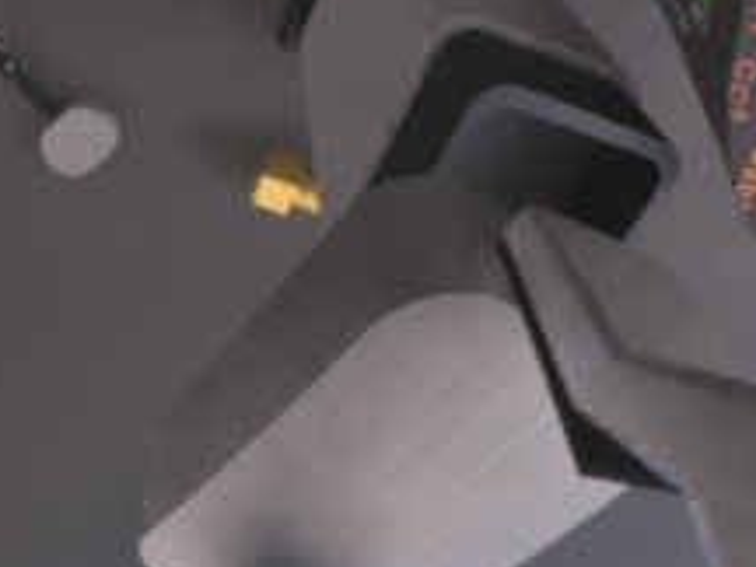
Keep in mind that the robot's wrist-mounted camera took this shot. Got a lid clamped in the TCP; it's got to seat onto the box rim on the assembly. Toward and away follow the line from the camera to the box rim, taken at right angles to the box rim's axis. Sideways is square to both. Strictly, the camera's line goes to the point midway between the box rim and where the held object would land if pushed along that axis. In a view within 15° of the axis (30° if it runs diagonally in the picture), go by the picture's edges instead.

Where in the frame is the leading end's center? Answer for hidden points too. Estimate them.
[392, 389]
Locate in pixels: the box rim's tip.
[513, 255]
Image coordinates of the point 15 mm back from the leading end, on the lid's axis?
[407, 480]
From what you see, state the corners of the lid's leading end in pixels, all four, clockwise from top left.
[398, 145], [664, 303], [385, 536], [130, 447]
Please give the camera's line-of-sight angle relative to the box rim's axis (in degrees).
43°
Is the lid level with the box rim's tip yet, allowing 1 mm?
no
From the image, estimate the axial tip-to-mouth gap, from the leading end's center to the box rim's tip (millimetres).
26 mm
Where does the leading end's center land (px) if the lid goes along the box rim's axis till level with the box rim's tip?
[370, 266]
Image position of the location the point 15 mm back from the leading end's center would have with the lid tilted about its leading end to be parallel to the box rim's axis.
[407, 480]
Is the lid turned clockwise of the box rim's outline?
Yes.
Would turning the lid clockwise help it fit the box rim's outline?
No.
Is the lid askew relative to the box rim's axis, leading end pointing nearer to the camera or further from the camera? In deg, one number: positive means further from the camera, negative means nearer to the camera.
0
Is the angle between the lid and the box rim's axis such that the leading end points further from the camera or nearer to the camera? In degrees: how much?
0°
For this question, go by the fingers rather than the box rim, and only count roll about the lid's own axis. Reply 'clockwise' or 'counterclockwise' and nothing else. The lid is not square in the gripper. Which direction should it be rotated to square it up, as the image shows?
counterclockwise
